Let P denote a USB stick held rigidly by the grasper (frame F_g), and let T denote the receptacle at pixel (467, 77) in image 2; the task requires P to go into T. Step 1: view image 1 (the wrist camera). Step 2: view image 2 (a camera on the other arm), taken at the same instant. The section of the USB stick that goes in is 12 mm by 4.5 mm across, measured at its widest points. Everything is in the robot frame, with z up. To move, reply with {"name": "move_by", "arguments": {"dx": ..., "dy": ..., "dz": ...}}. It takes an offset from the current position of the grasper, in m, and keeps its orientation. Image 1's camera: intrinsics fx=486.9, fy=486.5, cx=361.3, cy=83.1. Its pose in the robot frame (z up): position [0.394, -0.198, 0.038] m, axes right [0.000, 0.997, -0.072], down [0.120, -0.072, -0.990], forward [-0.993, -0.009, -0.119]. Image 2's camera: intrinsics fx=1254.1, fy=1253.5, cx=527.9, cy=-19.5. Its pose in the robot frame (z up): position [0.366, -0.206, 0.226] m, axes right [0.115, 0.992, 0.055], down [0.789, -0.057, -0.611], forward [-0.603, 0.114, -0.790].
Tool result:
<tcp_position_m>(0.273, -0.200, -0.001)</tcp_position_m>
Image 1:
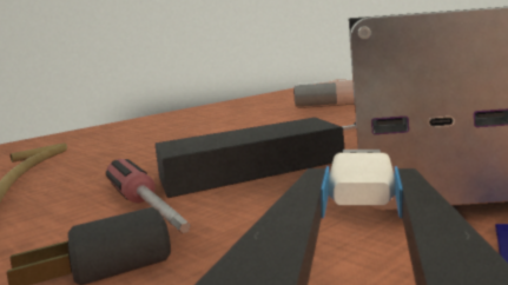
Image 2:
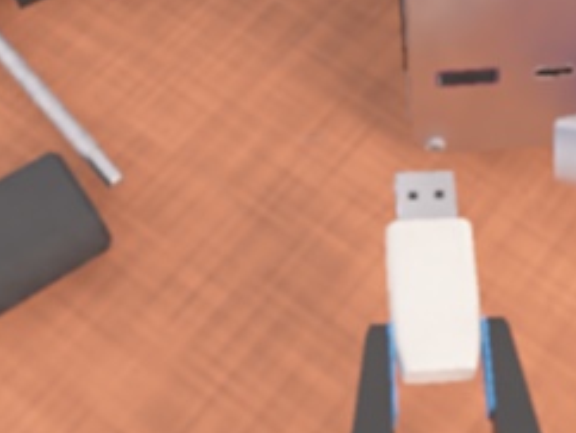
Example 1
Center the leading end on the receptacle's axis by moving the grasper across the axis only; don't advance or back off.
{"name": "move_by", "arguments": {"dx": 0.000, "dy": 0.011, "dz": 0.005}}
